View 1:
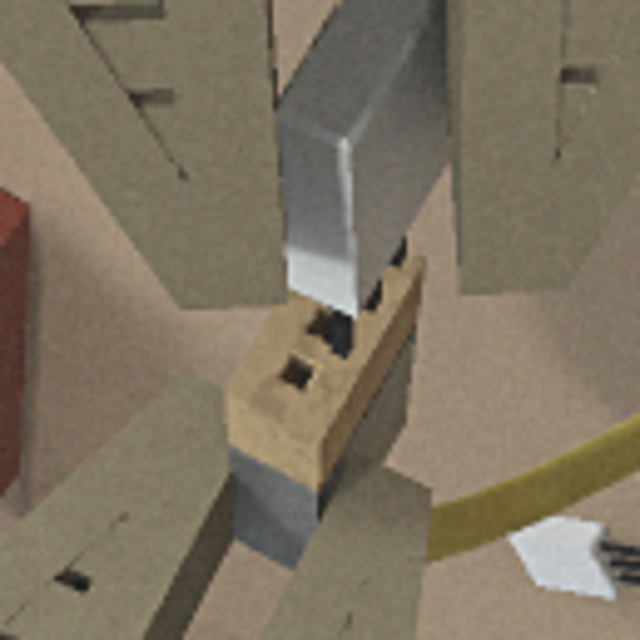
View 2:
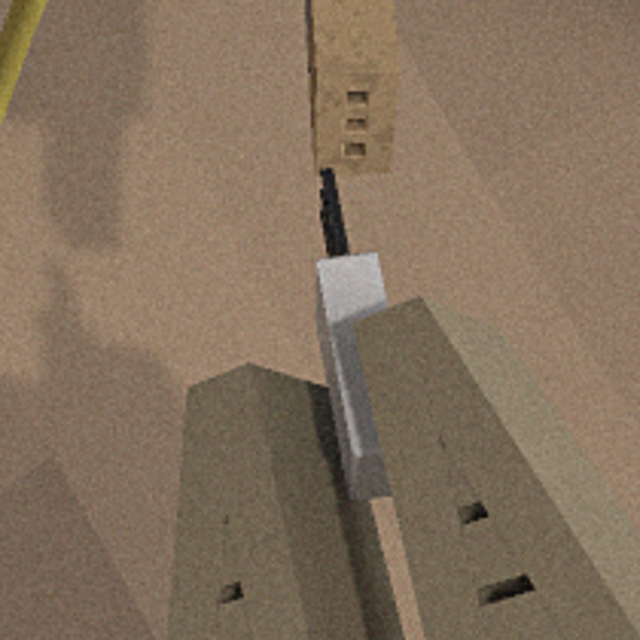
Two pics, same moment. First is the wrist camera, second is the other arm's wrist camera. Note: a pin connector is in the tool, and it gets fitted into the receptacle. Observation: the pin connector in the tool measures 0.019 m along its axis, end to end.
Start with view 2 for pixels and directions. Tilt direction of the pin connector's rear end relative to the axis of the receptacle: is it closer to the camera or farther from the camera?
farther
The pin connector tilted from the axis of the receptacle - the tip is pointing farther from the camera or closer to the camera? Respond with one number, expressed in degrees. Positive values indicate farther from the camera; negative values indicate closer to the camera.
-8
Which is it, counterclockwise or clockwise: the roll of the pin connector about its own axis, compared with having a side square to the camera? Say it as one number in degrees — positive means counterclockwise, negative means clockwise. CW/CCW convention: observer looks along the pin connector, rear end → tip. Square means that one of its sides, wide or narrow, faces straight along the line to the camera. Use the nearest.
-6
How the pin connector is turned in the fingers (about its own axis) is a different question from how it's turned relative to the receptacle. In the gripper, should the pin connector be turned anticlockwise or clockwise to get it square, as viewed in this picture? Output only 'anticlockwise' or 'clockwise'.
anticlockwise
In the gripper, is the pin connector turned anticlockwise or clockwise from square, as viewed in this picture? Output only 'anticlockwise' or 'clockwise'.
clockwise
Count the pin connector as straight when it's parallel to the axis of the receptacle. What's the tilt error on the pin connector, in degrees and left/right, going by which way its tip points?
7° left
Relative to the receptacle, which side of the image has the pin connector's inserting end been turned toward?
Left
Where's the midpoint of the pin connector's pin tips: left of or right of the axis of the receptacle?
left
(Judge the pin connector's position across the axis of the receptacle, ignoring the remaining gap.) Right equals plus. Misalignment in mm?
-2 mm
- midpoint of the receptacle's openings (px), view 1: [325, 324]
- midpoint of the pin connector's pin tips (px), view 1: [369, 304]
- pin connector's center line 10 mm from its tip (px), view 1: [365, 172]
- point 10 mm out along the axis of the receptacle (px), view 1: [329, 238]
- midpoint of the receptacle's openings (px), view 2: [355, 126]
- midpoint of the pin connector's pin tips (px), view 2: [326, 191]
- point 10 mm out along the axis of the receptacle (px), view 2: [364, 261]
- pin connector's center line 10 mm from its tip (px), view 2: [355, 341]
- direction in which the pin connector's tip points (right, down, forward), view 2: [-0.17, -0.94, 0.29]
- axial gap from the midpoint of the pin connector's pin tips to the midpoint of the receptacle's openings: 5 mm
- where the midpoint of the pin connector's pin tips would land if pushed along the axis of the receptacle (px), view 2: [322, 128]
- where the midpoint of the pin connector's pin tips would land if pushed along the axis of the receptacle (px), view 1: [366, 342]
